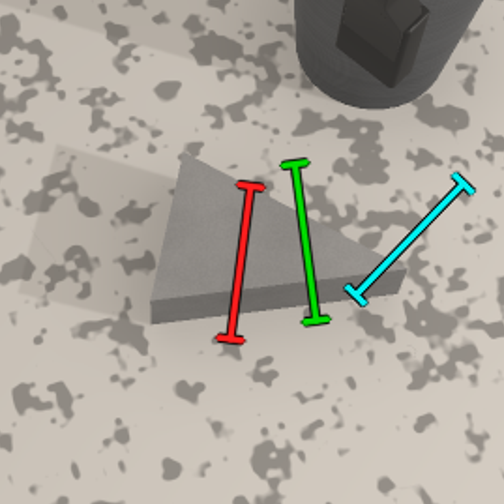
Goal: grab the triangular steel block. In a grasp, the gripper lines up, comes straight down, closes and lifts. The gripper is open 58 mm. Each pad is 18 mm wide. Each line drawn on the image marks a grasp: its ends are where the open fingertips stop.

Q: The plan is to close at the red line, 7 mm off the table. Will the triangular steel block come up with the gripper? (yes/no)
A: yes
